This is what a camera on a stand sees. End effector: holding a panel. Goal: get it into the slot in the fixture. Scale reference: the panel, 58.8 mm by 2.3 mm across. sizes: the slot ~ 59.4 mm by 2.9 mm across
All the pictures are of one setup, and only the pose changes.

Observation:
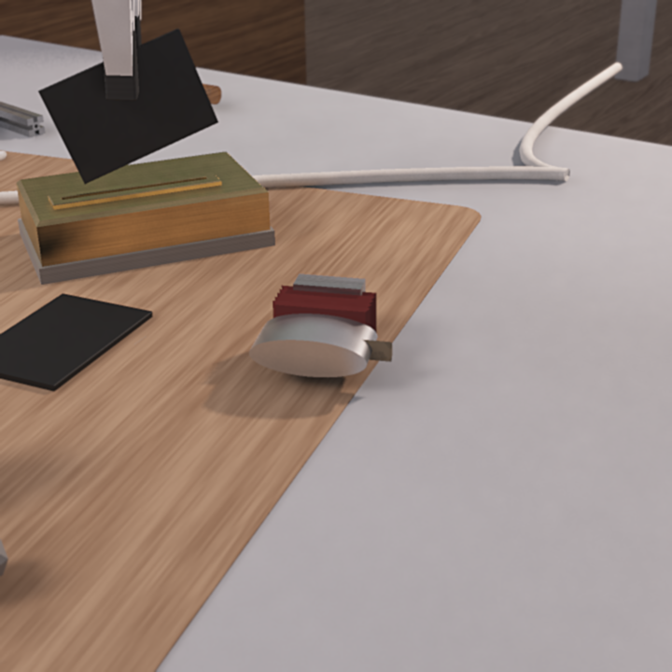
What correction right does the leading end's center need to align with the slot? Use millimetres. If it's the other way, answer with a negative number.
-7.7
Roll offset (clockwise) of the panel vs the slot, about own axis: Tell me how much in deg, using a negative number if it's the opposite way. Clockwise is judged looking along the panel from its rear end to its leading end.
3
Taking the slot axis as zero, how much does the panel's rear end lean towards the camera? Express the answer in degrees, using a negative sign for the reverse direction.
1
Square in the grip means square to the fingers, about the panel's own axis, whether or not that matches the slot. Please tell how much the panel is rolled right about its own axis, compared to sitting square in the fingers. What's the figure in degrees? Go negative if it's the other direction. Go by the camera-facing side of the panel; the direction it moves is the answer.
20
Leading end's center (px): (151,152)
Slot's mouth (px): (135,187)
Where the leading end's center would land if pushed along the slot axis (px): (155,186)

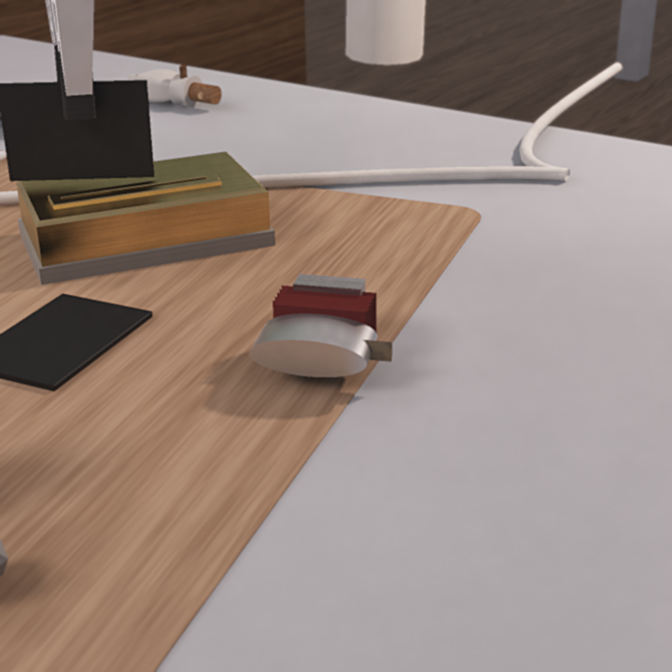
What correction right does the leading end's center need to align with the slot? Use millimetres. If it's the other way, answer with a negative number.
20.8
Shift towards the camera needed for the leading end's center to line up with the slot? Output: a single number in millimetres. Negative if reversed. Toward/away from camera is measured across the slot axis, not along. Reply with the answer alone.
15.3
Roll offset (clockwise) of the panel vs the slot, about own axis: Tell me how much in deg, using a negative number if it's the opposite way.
17
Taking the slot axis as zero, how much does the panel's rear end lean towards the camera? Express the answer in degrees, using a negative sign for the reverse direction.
0
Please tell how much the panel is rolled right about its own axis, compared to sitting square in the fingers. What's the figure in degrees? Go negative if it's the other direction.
-15
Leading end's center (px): (82,178)
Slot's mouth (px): (135,187)
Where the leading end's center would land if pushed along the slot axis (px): (82,179)

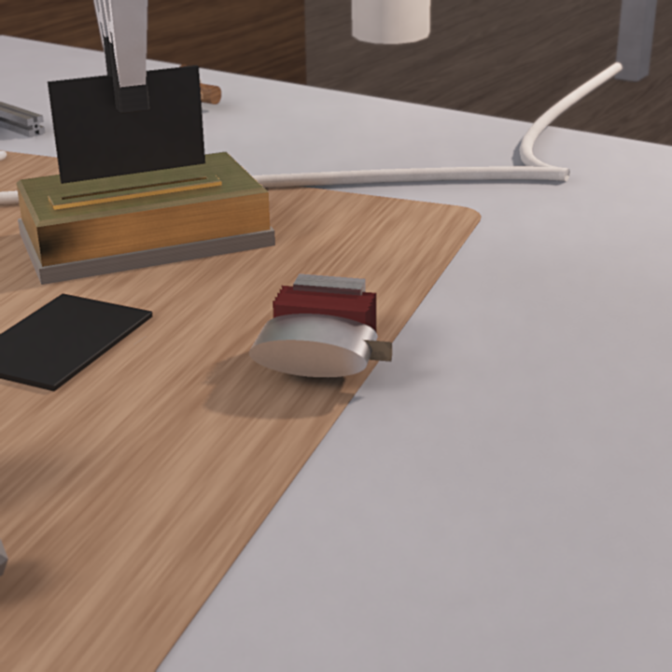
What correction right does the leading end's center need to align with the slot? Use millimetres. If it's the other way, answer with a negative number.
0.0
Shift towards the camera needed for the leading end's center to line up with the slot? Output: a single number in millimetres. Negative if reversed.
0.0
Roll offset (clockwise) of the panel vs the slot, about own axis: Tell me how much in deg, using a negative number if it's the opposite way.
0
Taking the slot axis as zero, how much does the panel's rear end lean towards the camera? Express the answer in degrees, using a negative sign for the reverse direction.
0
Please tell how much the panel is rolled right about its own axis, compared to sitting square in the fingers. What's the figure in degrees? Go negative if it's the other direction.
0
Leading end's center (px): (134,172)
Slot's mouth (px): (135,187)
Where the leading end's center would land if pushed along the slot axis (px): (135,187)

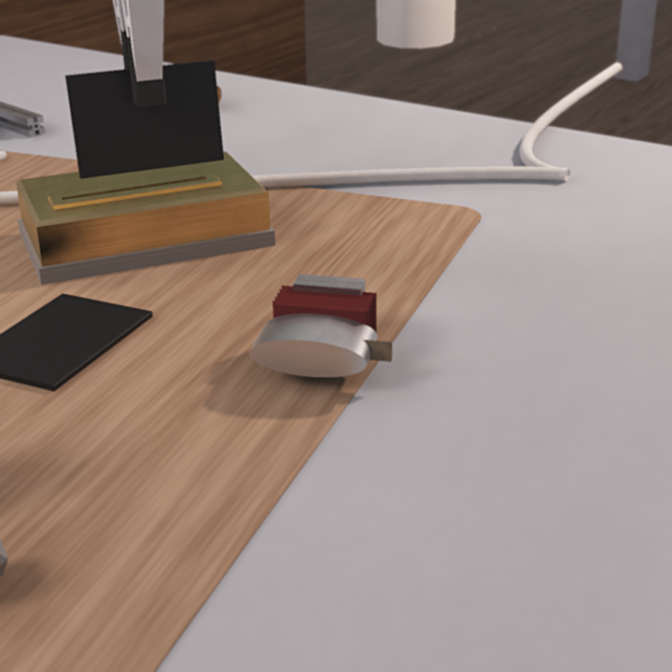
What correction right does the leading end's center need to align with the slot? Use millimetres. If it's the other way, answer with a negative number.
-7.6
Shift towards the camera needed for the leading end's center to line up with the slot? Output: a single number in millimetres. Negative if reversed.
1.3
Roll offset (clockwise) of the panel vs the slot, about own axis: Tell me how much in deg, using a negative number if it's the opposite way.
2
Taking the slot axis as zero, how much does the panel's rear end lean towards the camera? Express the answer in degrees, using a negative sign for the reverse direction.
-8
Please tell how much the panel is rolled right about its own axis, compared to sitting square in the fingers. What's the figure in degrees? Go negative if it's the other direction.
0
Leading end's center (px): (153,168)
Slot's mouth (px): (135,187)
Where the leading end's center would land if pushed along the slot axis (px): (154,185)

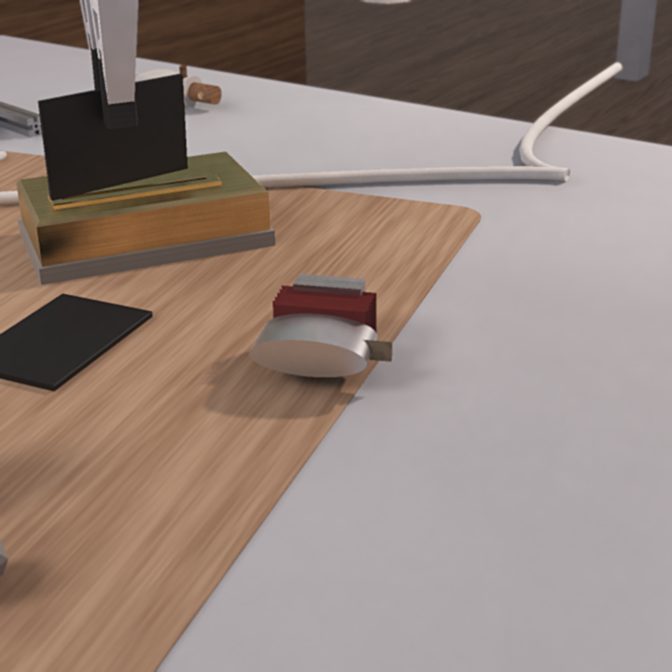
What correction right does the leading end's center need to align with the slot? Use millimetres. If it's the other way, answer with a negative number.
5.7
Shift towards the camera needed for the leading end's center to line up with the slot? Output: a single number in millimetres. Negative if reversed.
-2.7
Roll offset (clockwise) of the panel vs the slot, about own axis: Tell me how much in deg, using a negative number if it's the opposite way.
-12
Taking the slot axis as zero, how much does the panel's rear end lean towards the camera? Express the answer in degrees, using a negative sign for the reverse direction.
5
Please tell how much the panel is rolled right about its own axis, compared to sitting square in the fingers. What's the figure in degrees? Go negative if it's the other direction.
12
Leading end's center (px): (121,183)
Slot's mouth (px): (135,187)
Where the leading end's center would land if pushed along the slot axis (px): (121,191)

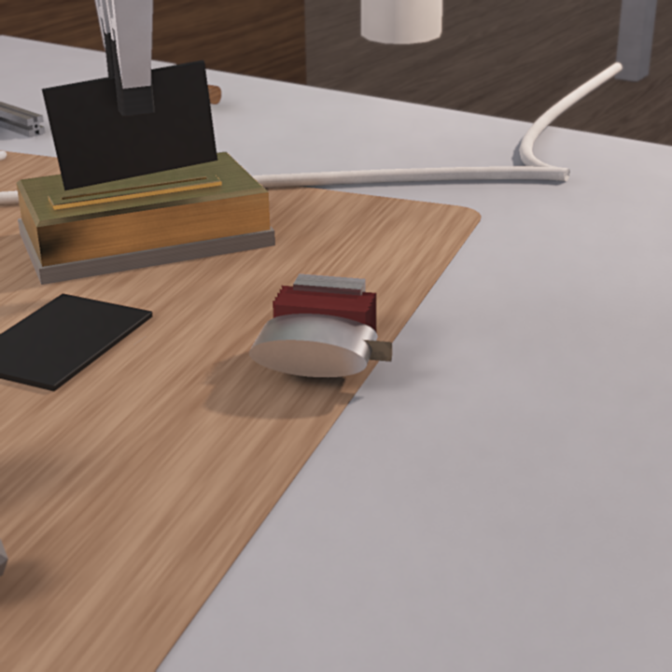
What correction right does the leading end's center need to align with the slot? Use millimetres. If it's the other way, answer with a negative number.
-2.8
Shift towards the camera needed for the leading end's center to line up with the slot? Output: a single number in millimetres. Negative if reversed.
-25.4
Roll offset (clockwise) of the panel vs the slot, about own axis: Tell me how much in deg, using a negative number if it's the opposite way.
5
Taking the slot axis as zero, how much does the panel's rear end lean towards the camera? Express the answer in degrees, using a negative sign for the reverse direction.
8
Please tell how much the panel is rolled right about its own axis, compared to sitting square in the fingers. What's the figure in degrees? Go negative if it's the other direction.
-5
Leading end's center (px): (141,174)
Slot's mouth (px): (135,187)
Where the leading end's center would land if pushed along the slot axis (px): (145,209)

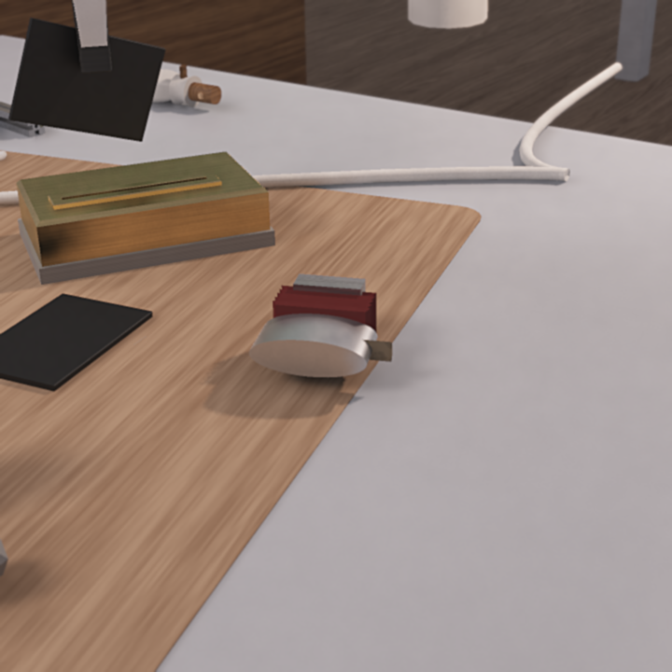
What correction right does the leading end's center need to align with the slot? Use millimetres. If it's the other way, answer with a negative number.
20.5
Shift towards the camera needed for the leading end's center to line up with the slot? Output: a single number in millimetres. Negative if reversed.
18.1
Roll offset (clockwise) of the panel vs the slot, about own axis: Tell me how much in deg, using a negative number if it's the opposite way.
-14
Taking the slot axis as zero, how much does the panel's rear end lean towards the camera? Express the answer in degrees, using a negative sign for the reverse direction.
-5
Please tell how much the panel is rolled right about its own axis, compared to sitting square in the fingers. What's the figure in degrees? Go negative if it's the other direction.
21
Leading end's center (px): (77,131)
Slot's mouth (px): (135,187)
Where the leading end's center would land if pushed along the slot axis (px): (83,177)

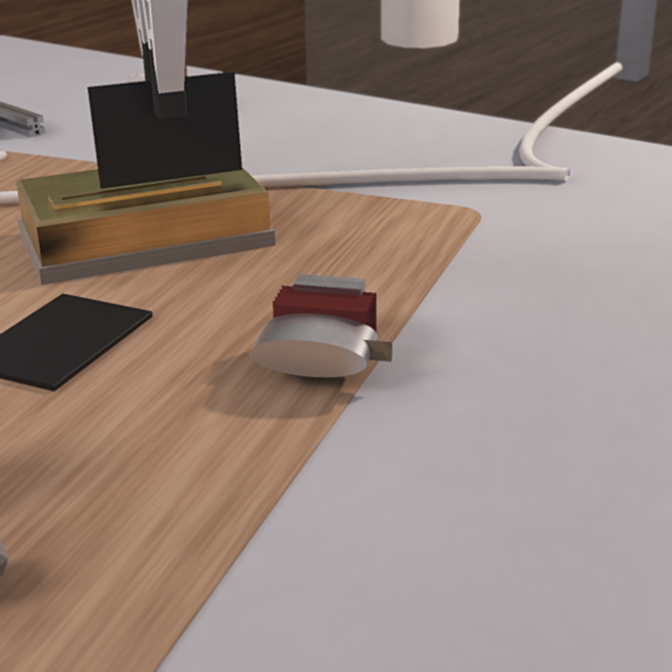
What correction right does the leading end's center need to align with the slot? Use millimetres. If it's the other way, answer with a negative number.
-15.0
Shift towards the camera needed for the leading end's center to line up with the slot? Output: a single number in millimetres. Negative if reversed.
2.5
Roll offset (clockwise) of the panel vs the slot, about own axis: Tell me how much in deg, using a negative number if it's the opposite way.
1
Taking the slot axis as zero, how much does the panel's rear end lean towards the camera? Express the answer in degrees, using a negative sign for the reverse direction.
-6
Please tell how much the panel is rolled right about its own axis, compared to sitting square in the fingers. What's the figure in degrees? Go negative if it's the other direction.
0
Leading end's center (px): (172,178)
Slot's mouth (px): (135,187)
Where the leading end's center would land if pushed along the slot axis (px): (172,183)
